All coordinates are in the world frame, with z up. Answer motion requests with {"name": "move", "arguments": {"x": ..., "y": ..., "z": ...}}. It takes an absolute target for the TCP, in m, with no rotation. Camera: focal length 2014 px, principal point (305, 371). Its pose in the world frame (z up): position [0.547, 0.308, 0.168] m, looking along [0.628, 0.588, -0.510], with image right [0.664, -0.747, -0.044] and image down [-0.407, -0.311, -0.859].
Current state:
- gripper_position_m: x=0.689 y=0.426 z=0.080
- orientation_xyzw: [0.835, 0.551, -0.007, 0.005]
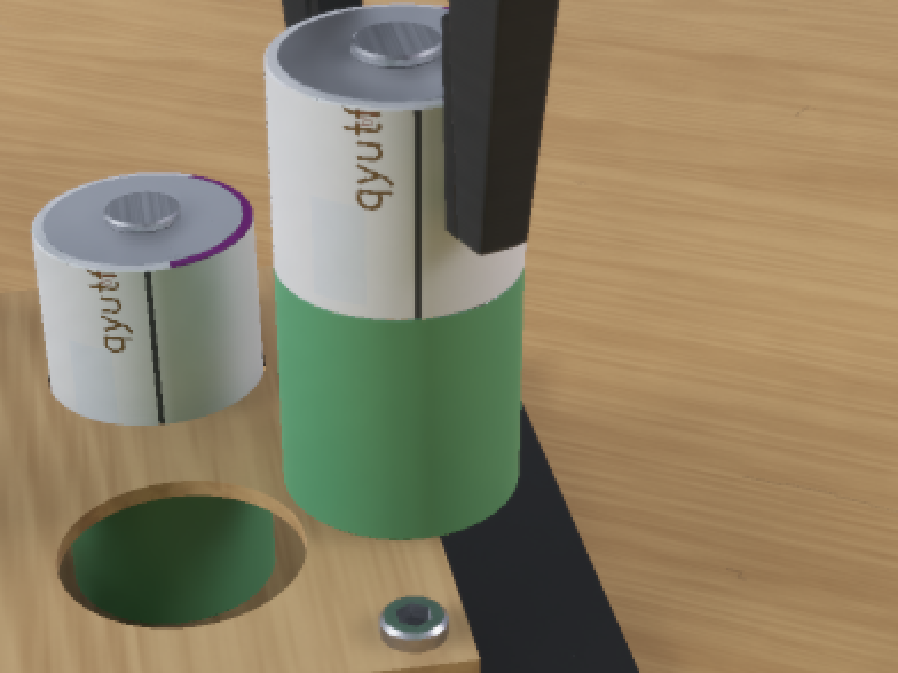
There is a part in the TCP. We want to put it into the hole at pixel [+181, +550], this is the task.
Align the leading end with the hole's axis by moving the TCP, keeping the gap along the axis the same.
{"name": "move", "arguments": {"x": 0.664, "y": 0.435, "z": 0.080}}
